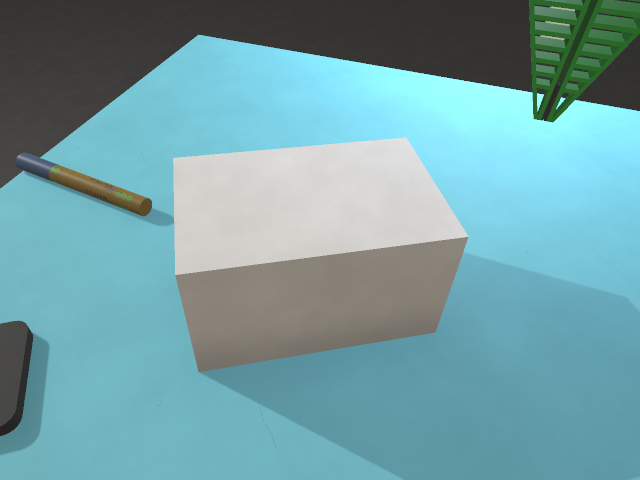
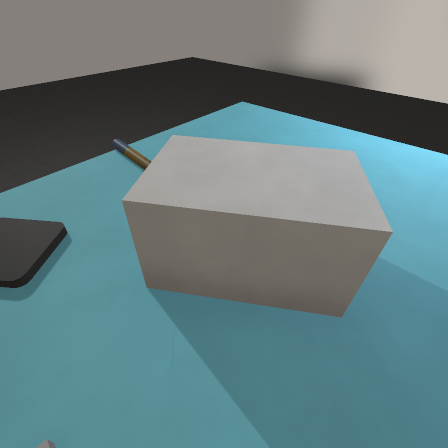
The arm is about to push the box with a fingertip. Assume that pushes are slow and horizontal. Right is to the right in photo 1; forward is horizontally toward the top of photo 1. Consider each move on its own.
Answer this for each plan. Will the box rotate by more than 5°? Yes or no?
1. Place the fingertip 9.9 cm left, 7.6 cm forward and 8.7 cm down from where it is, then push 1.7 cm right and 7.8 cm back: Yes
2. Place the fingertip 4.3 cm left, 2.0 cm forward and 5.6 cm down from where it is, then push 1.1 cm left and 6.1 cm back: Yes
